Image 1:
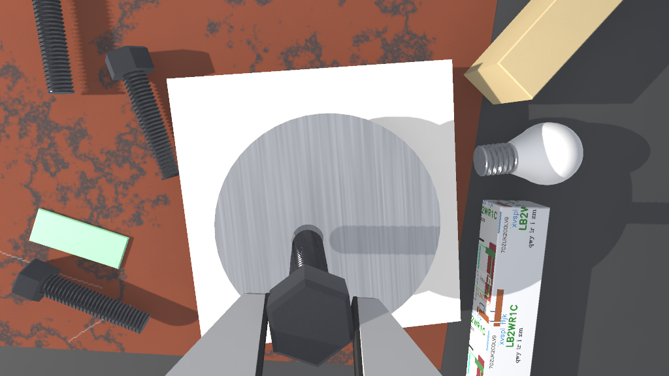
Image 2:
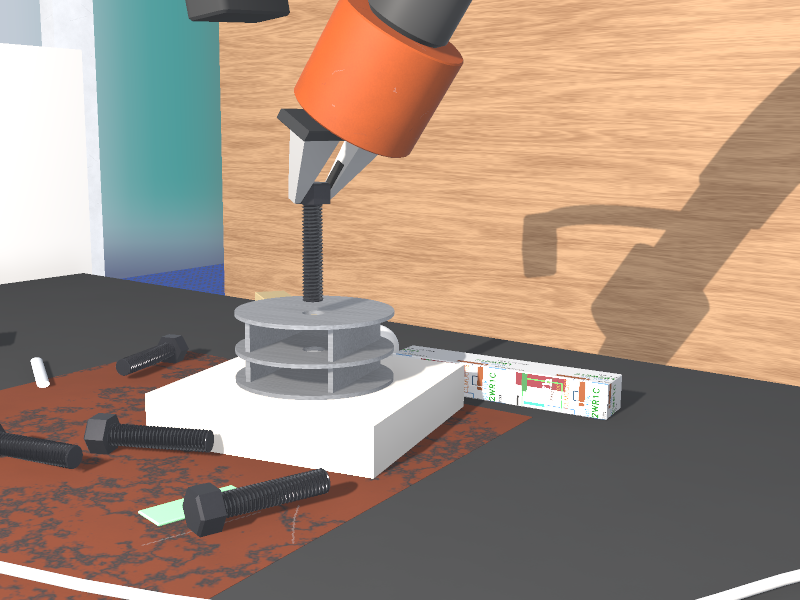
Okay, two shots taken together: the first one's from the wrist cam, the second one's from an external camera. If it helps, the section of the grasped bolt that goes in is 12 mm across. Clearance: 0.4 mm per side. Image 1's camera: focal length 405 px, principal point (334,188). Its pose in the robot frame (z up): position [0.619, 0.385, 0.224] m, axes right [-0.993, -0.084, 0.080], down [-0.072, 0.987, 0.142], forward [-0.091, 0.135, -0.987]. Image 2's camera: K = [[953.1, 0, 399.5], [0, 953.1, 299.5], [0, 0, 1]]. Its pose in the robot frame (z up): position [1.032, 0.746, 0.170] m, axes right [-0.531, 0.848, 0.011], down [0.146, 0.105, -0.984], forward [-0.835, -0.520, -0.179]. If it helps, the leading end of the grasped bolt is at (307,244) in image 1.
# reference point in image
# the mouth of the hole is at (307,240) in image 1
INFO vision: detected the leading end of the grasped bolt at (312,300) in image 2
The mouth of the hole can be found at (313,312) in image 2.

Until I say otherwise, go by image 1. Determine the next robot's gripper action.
It's lined up and straight, so guide it straight in.
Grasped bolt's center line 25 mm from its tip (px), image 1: (308,266)
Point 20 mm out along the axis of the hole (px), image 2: (313,277)
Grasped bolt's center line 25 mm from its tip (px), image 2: (312,256)
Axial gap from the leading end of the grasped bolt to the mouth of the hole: 7.0 mm
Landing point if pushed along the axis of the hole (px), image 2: (312,312)
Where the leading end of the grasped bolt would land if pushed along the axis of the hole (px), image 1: (307,239)

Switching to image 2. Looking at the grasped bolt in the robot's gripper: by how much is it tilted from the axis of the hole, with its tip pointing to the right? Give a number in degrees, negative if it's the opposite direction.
0
